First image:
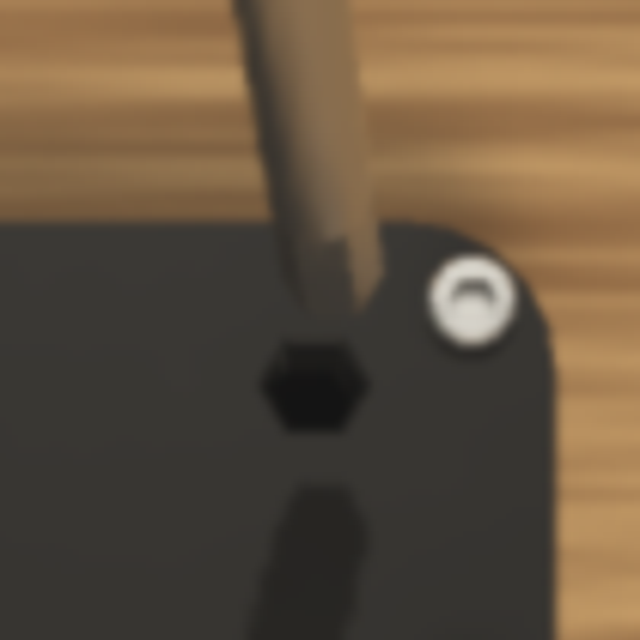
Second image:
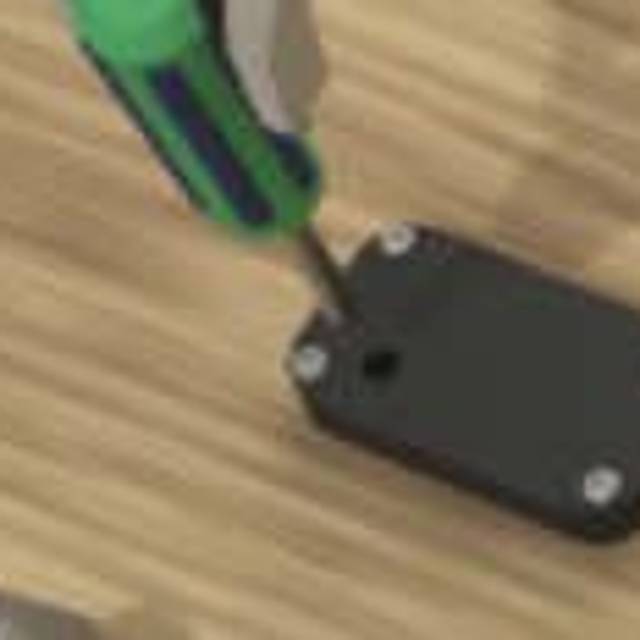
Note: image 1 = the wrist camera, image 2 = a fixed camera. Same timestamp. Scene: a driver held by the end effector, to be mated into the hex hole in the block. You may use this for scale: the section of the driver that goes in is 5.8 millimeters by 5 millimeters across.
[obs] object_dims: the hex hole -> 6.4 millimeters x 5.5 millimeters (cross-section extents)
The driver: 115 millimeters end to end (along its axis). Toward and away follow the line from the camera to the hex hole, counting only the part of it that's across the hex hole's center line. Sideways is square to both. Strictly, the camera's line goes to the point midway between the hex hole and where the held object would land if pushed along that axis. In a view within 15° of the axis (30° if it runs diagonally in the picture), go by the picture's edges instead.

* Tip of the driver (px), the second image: (347, 311)
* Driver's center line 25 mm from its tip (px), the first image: (297, 45)
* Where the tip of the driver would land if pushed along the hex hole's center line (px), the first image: (314, 361)
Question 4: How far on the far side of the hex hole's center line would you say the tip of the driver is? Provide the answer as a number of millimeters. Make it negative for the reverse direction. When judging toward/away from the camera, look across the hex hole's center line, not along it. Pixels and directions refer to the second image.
-0.9
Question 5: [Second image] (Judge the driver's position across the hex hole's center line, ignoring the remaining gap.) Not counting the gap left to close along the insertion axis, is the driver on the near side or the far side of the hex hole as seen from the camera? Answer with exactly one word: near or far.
near
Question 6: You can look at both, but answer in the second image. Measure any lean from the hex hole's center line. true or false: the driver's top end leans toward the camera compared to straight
true
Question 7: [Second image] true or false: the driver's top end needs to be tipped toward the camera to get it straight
false
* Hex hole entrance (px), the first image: (314, 384)
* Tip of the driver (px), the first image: (332, 279)
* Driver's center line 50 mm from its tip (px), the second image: (264, 184)
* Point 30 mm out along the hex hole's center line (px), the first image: (348, 235)
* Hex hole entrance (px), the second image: (380, 364)
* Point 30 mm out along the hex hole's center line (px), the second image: (330, 256)
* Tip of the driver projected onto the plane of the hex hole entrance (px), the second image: (375, 371)
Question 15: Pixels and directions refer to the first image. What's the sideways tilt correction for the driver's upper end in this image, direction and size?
Right, 10°
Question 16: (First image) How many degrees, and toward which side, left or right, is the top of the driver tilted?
10 degrees, left
